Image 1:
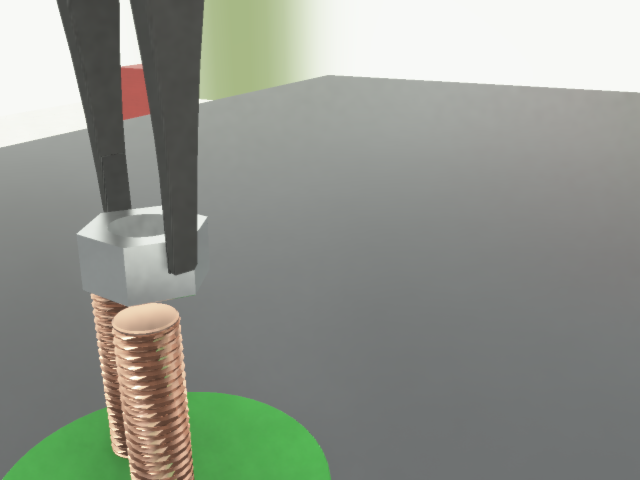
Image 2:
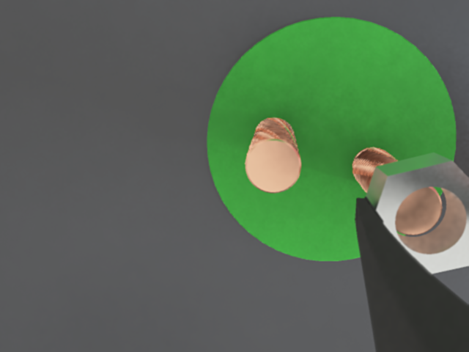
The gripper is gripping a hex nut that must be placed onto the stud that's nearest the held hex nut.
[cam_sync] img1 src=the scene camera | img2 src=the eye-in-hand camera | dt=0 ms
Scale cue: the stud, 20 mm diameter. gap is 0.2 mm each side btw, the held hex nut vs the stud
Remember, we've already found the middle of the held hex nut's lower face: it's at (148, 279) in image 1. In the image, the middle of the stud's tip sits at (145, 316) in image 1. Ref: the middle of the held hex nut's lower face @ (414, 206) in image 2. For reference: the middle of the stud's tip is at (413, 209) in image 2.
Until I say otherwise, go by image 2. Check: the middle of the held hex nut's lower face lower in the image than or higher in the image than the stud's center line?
Higher
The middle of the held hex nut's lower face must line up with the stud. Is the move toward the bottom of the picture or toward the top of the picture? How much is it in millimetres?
3.5 mm down
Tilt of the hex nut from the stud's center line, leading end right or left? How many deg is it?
1 degree left
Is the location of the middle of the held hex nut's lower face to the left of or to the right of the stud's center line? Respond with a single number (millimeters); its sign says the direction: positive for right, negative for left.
-2.6
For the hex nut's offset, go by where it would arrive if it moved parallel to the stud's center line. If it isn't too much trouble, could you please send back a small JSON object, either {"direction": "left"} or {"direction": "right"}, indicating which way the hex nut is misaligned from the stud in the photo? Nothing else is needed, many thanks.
{"direction": "left"}
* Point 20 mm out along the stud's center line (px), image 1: (138, 252)
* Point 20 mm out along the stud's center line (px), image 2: (430, 226)
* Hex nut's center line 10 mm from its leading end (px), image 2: (423, 214)
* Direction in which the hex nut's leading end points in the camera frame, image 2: [0.07, -0.18, 0.98]
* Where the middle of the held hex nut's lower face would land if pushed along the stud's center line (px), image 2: (406, 199)
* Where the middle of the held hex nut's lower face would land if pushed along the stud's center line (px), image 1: (152, 310)
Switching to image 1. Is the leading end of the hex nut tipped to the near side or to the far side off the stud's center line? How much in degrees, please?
1 degree to the far side
